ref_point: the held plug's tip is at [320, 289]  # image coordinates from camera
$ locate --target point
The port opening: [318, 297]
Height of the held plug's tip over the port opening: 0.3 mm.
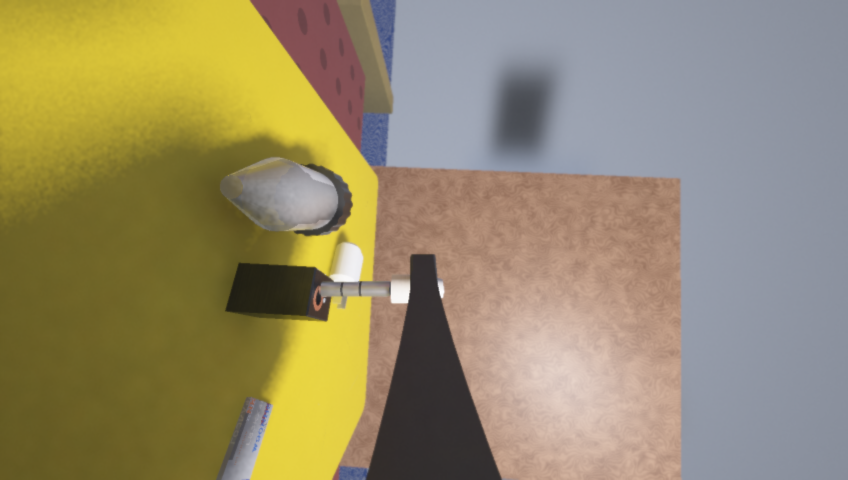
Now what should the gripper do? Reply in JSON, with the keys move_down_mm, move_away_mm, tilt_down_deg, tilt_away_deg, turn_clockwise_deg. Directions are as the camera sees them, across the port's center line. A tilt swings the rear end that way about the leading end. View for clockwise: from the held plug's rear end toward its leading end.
{"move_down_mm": 3.6, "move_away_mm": 0.2, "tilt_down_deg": 4, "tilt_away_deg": -3, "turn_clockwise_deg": 0}
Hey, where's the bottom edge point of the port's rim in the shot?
[317, 305]
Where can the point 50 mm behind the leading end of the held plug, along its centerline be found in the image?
[439, 288]
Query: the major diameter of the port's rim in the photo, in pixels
16 px
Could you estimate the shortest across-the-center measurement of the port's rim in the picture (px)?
6 px
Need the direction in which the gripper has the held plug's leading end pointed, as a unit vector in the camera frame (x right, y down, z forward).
[-1.00, 0.00, -0.03]
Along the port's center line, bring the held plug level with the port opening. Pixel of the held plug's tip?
[319, 289]
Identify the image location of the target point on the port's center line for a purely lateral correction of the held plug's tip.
[319, 297]
